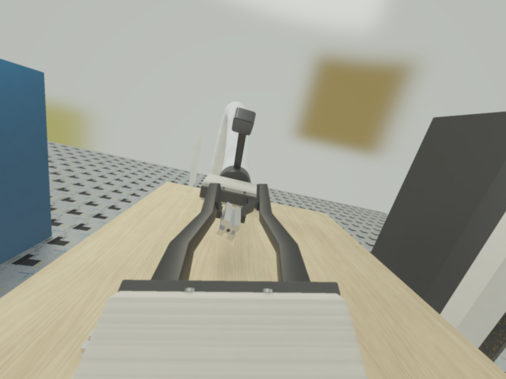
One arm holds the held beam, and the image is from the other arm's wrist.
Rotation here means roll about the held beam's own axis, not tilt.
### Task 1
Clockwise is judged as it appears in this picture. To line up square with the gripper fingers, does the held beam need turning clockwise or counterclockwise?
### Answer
Counterclockwise

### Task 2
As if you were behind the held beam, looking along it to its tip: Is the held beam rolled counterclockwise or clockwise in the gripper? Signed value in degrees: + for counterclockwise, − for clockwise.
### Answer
15

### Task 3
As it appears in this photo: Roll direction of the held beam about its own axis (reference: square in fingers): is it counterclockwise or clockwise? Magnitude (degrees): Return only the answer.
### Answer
15° clockwise

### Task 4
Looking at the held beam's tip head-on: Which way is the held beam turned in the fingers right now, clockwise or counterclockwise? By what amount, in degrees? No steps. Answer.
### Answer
15° clockwise
